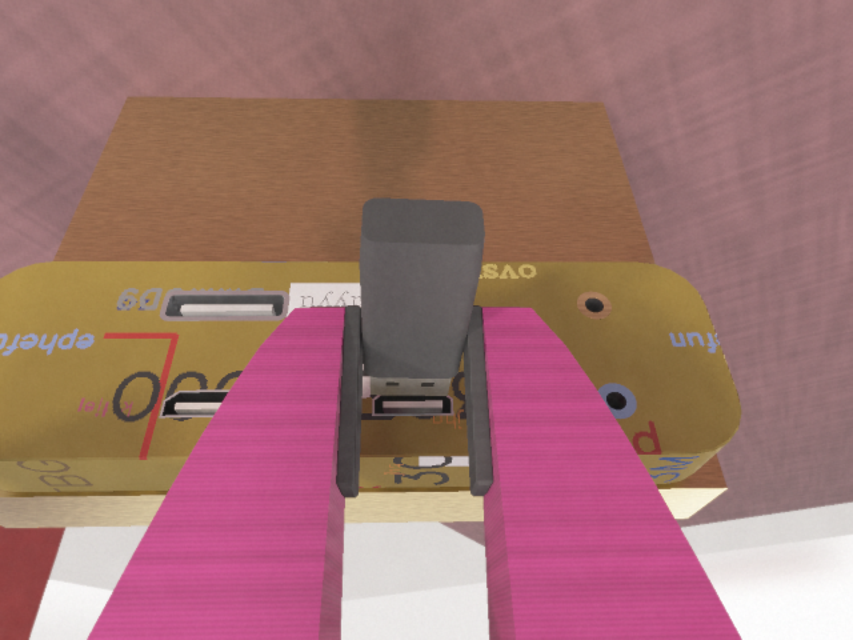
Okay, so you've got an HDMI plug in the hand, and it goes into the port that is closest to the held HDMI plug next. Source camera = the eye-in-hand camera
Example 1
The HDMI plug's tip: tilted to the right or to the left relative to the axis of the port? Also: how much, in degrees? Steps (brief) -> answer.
Tip at [409, 385]
30 mm back along its center line: [418, 280]
If it were straight, that would be at [409, 280]
The difference has a component of 9.1 px to the right
At about 7.11 px/mm, that's 9.1 / 7.11 = 1.3 mm
Its rear end leans asin(1.3 / 30) = 2° that way, so its tip points to the left
Answer: left, 2°

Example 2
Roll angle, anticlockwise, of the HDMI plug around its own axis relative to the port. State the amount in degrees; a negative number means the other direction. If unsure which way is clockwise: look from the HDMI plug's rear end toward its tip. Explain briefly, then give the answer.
Across its tip, its midline runs from [370, 384] to [446, 385]
Matched to the port, that would run from [370, 384] to [446, 385]
So it's rolled about 0°
Answer: 0

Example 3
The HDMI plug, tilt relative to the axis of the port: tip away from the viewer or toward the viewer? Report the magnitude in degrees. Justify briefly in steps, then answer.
Tip at [409, 385]
30 mm back along its center line: [418, 280]
If it were straight, that would be at [409, 280]
The difference has a component of 0.4 px away from the viewer
At about 5.5 px/mm, that's 0.4 / 5.5 = 0.1 mm
Its rear end leans asin(0.1 / 30) = 0° that way
Answer: 0°

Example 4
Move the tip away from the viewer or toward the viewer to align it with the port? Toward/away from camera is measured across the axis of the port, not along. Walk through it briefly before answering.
Tip at [409, 385], port at [412, 402]
Gap along the axis ≈ 4.2 mm
Pushed straight in, it lands at [409, 396]
Its miss has a component of 6.1 px away from the viewer
Scale that way ≈ 4.7 px/mm
Offset = 6.1 / 4.7 = 1.3 mm
Answer: toward

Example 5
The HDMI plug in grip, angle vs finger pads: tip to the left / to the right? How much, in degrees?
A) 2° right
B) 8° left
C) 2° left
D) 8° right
C
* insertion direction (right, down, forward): [-0.03, 0.56, 0.83]
